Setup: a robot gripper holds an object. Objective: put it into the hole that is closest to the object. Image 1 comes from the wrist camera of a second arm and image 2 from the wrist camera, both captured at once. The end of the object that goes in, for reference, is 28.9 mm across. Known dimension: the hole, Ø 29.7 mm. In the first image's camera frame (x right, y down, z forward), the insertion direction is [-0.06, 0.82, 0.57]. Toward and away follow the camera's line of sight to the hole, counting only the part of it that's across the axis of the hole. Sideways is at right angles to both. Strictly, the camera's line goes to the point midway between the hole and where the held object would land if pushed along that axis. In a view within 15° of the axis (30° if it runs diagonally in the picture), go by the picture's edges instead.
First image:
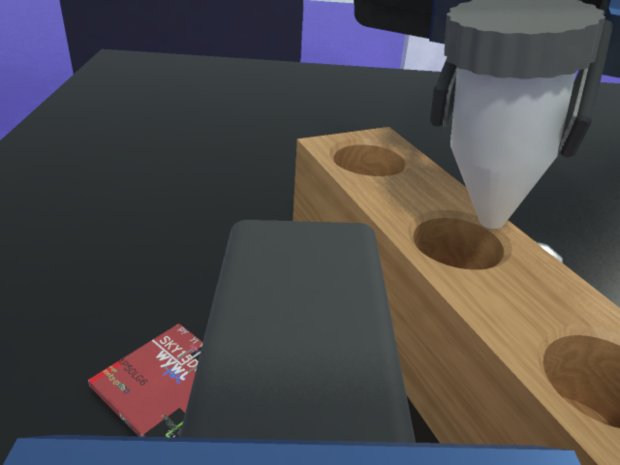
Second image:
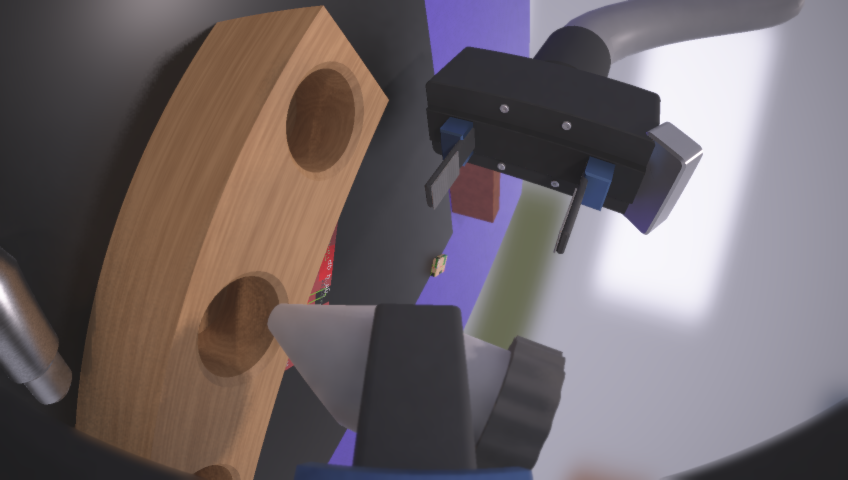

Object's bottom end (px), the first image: (491, 222)
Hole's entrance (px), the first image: (459, 237)
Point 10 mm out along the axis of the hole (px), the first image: (466, 212)
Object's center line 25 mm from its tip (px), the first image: (502, 148)
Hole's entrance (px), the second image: (246, 331)
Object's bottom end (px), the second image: (277, 317)
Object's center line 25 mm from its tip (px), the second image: (367, 364)
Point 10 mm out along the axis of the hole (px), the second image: (272, 347)
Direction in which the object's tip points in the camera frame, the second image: [-0.91, -0.34, 0.25]
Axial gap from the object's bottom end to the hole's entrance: 11 mm
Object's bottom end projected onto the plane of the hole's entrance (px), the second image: (248, 300)
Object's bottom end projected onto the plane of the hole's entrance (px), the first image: (483, 250)
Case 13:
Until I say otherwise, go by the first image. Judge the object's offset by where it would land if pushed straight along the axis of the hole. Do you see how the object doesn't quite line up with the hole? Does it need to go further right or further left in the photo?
It needs to go further left.
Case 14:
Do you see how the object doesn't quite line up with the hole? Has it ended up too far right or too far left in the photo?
It's ended up too far right.
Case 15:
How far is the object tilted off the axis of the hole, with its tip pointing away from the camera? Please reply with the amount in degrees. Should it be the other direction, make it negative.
3
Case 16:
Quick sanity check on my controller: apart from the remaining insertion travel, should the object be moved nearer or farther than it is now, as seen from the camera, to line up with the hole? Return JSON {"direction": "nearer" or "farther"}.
{"direction": "farther"}
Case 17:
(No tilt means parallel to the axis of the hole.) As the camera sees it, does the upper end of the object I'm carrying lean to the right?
No
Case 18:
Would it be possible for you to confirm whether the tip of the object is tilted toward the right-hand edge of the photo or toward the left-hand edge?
It is tilted toward the right-hand edge.
